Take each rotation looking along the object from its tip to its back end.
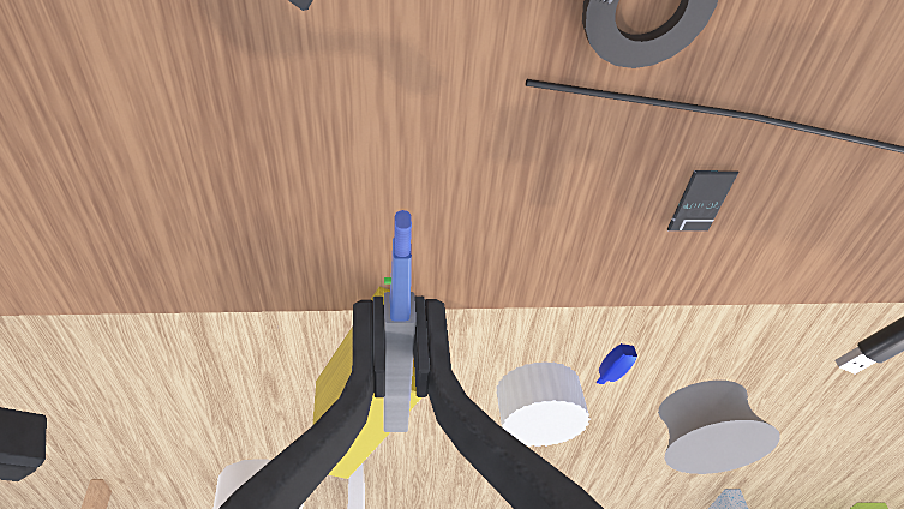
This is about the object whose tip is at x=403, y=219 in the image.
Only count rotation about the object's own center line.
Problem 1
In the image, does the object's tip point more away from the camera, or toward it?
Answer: toward
